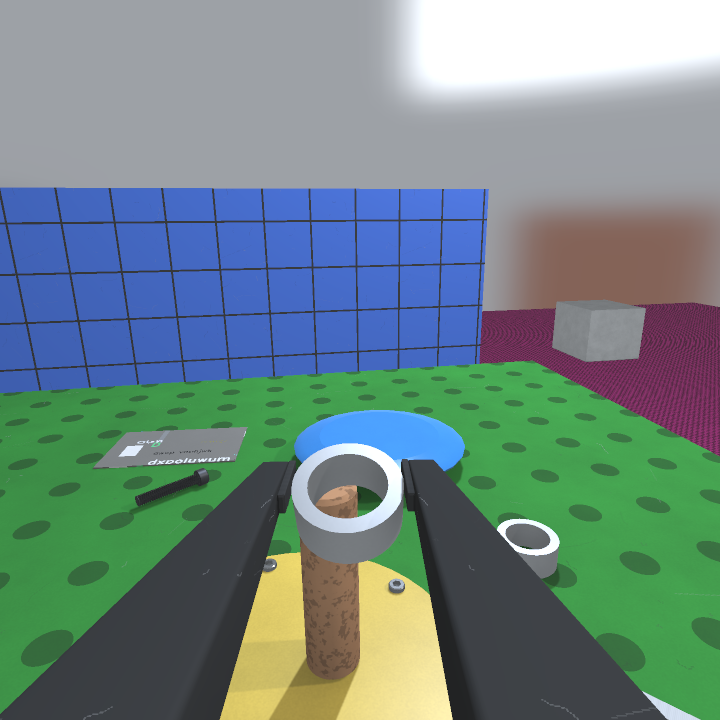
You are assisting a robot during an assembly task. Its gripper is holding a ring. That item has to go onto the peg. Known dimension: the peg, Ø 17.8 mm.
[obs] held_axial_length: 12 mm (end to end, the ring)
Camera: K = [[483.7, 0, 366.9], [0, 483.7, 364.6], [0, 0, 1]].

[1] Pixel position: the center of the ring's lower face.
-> (349, 515)

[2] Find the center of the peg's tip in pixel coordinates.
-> (327, 485)

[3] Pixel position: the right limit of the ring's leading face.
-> (402, 511)

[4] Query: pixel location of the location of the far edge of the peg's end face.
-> (327, 473)

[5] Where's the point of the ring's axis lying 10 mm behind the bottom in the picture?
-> (348, 489)

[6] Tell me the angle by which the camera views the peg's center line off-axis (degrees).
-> 60

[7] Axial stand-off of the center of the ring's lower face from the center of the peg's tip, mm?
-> 5.8 mm

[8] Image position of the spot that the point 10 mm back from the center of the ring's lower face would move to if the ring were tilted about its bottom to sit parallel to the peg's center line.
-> (348, 479)

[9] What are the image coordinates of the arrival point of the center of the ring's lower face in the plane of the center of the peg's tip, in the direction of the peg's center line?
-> (350, 536)

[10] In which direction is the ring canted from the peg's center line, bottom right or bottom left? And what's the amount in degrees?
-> 2° right

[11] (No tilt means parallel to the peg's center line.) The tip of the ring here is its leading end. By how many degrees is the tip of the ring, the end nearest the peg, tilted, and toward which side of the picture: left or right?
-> 2° to the right

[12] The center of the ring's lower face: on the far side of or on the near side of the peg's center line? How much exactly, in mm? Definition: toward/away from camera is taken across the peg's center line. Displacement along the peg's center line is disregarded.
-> 25.2 mm to the near side

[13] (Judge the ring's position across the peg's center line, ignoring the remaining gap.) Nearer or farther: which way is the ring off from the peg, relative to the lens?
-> Nearer

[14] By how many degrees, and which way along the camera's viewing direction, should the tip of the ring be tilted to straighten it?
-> 21° toward the camera

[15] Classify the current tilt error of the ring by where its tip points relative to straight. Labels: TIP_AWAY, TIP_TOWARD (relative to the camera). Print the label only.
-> TIP_AWAY

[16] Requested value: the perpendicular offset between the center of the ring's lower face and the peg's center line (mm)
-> 25.8
